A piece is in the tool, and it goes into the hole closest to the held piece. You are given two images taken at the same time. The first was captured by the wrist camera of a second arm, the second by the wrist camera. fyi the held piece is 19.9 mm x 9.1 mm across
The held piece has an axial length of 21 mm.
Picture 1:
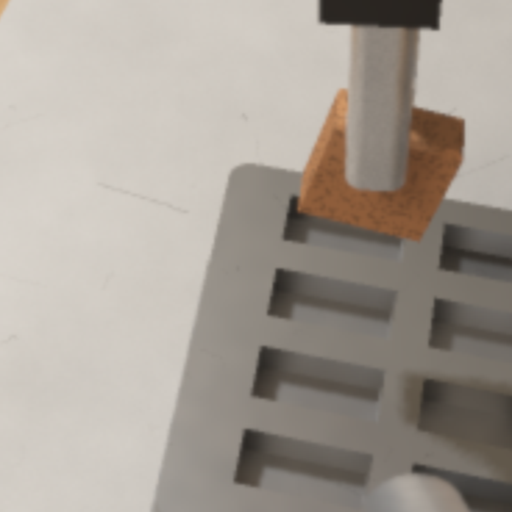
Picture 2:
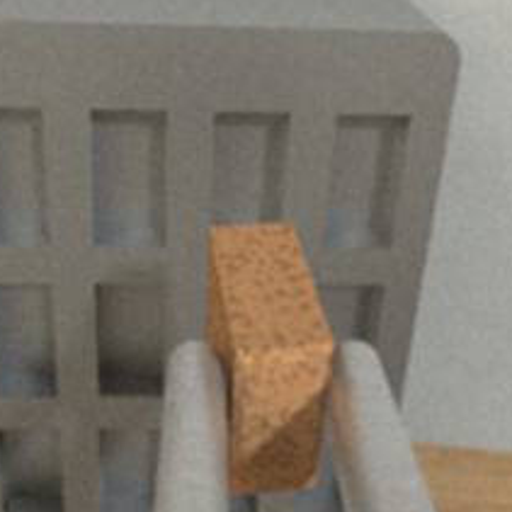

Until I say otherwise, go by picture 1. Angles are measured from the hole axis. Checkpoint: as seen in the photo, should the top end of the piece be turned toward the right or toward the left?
left
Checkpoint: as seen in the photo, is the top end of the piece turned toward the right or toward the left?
right
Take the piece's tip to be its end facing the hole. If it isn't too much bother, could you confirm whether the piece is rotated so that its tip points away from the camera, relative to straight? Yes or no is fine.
No
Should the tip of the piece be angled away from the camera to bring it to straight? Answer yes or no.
yes
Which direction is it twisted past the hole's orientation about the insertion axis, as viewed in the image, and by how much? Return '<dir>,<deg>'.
counterclockwise,2
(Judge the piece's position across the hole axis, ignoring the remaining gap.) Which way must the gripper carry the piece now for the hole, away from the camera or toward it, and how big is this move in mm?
Away from the camera, 3.1 mm.
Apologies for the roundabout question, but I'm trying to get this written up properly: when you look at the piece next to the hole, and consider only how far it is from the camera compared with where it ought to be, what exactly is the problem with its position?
It's too close to the camera
